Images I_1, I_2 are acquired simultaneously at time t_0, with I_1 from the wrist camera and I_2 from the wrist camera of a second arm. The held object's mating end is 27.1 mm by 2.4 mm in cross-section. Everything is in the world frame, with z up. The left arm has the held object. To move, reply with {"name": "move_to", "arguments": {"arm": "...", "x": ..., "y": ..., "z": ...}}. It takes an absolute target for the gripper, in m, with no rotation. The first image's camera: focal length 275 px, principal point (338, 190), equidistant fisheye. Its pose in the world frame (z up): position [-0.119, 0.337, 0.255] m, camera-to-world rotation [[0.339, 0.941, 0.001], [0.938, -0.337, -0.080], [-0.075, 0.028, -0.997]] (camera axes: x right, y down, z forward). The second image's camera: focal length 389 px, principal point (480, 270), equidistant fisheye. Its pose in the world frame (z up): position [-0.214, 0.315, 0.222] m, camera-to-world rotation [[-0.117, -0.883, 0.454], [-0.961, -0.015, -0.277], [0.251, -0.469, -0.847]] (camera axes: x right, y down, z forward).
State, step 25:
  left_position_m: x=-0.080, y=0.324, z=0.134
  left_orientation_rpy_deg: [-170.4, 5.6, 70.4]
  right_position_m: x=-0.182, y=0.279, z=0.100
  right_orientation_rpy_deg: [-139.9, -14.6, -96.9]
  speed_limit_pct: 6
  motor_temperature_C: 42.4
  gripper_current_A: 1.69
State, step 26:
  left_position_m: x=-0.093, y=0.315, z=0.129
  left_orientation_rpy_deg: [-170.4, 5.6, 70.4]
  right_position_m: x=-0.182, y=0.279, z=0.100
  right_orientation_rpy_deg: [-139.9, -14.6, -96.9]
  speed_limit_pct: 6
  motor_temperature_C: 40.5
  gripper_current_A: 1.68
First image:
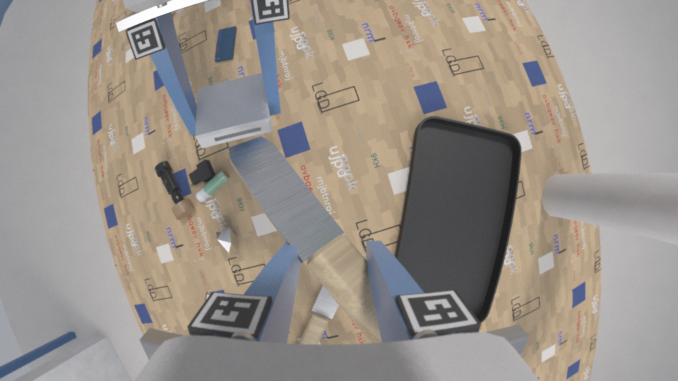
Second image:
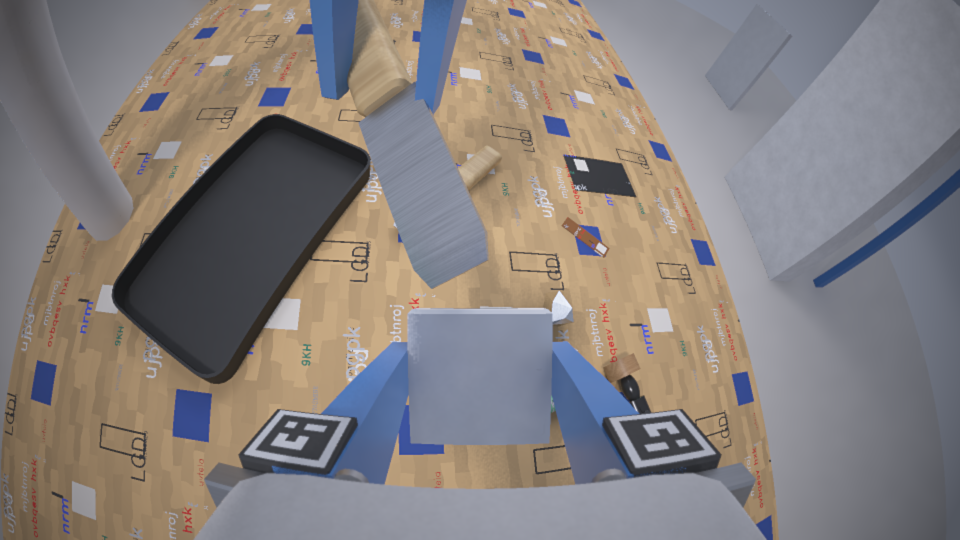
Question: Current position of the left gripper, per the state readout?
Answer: x=-0.093, y=0.315, z=0.129
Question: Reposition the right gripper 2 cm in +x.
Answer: {"name": "move_to", "arguments": {"arm": "right", "x": -0.162, "y": 0.279, "z": 0.100}}
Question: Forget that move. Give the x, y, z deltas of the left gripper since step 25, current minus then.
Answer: x=-0.013, y=-0.009, z=-0.005
